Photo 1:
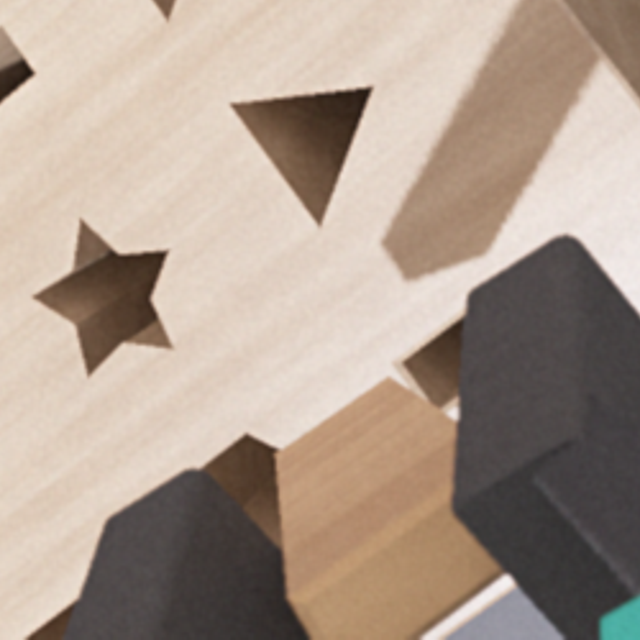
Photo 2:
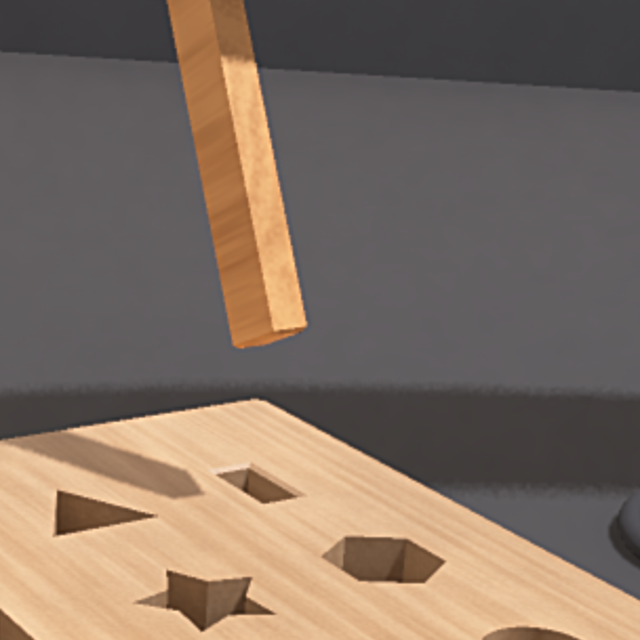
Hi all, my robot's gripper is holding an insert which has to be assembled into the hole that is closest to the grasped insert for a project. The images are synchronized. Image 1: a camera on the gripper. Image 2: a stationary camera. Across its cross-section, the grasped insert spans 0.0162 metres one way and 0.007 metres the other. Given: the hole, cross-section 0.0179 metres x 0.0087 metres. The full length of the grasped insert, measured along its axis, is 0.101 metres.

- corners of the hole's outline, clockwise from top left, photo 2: (213, 470), (249, 463), (301, 494), (264, 502)
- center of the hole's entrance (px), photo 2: (256, 482)
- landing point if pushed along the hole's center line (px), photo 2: (259, 495)
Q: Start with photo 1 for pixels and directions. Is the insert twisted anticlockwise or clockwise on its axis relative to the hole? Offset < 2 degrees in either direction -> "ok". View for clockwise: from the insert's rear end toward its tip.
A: clockwise
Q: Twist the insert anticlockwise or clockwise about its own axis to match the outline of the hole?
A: anticlockwise
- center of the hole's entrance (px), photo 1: (464, 353)
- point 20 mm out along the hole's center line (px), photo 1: (425, 402)
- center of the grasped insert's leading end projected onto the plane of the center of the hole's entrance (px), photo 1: (419, 357)
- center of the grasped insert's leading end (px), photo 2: (270, 340)
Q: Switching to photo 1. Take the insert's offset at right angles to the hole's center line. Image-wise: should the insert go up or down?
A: Up
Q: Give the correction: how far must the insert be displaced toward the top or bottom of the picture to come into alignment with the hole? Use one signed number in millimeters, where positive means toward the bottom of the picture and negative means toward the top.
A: -1.0 mm
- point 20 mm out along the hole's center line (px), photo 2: (263, 386)
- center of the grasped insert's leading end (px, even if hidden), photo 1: (347, 438)
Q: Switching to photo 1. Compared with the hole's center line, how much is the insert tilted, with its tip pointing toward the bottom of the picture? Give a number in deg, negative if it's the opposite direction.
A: 16
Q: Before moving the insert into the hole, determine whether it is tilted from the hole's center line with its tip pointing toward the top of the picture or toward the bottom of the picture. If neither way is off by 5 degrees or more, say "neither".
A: down
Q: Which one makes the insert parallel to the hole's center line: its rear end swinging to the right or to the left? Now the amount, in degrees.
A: 21 degrees left
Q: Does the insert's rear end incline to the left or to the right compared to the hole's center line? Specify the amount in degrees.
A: 21 degrees right
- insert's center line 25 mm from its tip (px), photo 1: (358, 457)
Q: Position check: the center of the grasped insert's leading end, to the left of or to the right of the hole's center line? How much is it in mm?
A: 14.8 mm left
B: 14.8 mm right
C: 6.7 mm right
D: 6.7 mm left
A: D
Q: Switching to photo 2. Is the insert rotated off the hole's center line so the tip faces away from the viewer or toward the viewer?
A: toward
